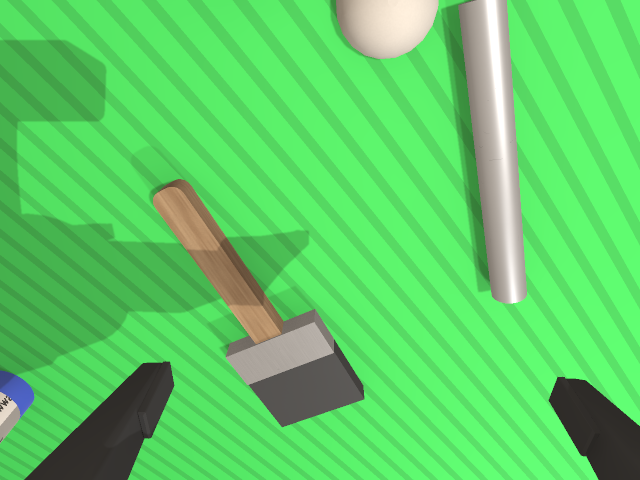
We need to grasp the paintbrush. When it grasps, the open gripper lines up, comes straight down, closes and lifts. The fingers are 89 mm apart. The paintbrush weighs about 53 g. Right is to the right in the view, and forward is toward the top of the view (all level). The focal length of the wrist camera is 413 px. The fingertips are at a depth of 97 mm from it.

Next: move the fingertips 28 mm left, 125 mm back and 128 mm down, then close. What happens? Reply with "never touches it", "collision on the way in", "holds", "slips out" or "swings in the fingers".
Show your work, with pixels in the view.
Open fingertips: (229, 369) and (365, 375)
Their height above the table: 6 mm
Way in: clear.
The fingers overlap it by 7 mm from their tips.
Width at the pads: 74 mm
Once gripped, the pads press on it about 30° from head-on.
Weight: about 53 g
Center of mass: (274, 338), 29 mm horizontally from the middle of where it's gripped
The pads can hold that.
Answer: holds
